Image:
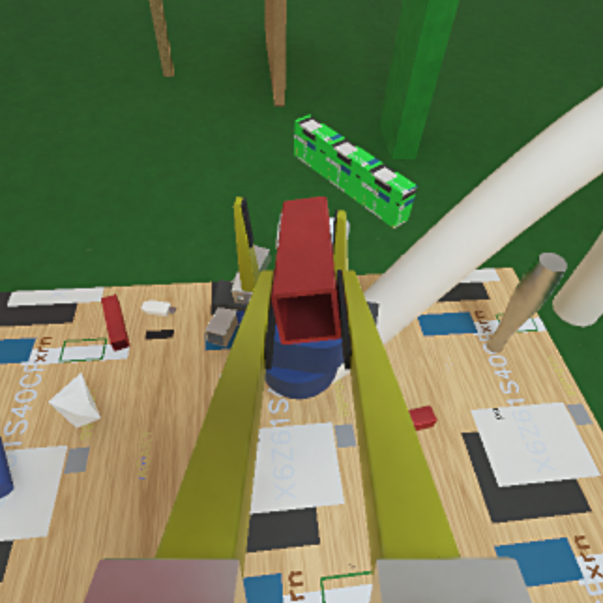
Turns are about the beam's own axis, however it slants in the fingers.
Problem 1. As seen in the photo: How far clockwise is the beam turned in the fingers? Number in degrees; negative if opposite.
-8

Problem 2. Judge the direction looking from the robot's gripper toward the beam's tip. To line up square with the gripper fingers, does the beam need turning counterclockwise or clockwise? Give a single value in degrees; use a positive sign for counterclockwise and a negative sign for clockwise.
-8

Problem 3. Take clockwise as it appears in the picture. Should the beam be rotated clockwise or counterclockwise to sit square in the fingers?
clockwise
